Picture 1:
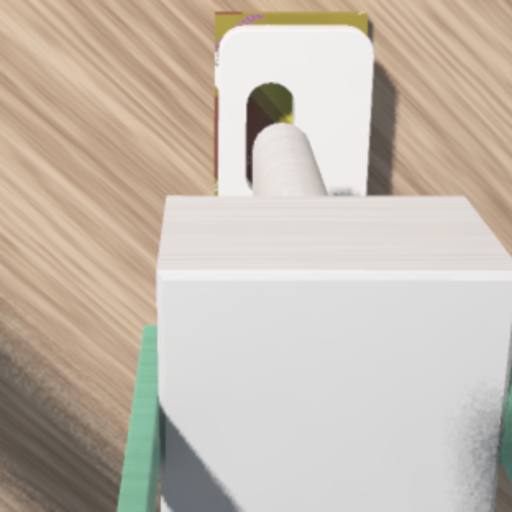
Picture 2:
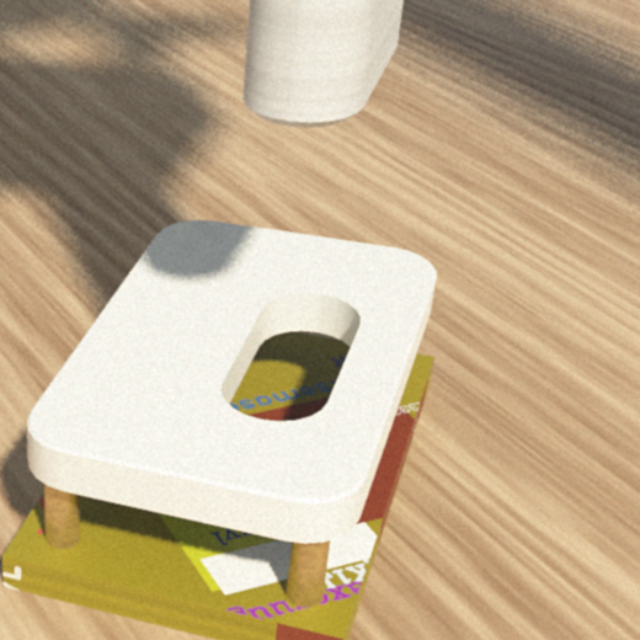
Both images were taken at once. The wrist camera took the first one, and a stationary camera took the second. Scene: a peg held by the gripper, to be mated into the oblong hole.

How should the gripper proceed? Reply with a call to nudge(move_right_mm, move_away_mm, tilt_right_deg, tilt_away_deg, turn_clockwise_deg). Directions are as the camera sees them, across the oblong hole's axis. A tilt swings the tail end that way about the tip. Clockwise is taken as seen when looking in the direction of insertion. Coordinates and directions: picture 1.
nudge(0.0, -0.1, 0, 0, 0)
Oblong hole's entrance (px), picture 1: [269, 141]
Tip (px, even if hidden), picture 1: [280, 189]
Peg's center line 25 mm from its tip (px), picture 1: [288, 228]
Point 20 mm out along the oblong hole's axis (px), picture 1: [274, 162]
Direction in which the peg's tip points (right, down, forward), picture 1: [0.01, -0.28, 0.96]
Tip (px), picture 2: [322, 77]
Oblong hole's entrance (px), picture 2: [293, 352]
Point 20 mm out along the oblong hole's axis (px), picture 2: [306, 228]
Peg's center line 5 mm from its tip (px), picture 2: [326, 39]
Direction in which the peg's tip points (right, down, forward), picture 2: [0.03, 0.81, 0.59]
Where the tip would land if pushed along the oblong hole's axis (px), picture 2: [293, 352]
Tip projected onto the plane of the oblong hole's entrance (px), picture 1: [269, 141]
